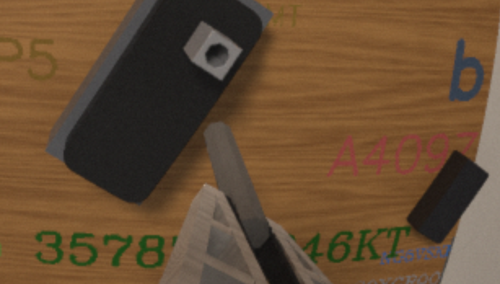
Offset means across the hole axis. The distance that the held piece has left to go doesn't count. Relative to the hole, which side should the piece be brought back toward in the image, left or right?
Right
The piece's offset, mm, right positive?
-7.1 mm
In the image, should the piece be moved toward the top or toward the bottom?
Top
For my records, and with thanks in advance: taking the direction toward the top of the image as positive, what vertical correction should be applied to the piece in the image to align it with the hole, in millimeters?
+11.1 mm
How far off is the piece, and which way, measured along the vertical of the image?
11.1 mm toward the bottom
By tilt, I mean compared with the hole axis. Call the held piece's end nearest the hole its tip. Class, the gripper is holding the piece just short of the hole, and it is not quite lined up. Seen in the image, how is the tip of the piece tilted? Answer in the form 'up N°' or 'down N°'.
up 3.6°
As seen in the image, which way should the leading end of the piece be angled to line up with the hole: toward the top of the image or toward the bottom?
bottom
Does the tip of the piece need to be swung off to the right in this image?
No.
